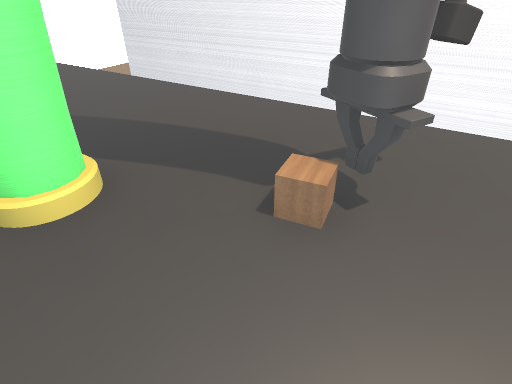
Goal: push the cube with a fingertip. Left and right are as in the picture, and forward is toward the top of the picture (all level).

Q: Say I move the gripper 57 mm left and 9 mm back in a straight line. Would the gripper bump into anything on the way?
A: Yes
